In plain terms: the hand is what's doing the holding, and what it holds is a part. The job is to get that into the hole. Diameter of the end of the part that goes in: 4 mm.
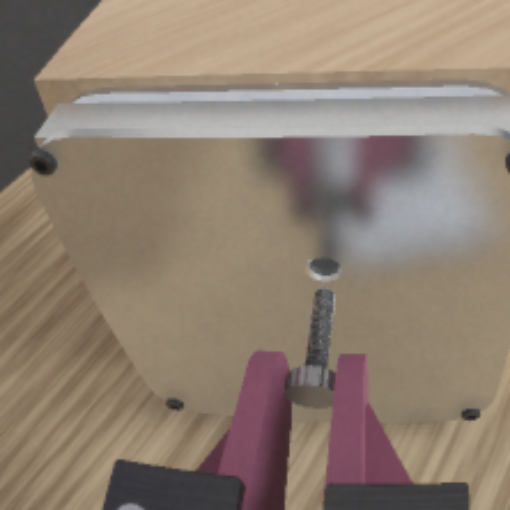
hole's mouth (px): (324, 269)
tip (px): (325, 293)
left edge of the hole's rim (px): (309, 268)
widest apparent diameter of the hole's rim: 30 px
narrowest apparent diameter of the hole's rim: 18 px
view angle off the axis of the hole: 52°
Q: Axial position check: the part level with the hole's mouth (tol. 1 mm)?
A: no
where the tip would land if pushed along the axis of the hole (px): (326, 281)
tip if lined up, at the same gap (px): (322, 281)
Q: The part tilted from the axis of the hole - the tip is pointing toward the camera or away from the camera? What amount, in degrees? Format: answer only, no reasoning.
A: toward, 1°
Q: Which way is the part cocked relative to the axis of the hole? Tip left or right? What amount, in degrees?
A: right, 1°
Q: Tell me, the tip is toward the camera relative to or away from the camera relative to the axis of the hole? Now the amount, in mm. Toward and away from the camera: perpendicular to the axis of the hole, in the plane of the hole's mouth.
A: away, 3 mm
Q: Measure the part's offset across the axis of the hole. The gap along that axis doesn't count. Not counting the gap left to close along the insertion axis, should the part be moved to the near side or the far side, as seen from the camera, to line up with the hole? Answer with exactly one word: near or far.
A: near
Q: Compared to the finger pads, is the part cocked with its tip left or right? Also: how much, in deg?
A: right, 1°
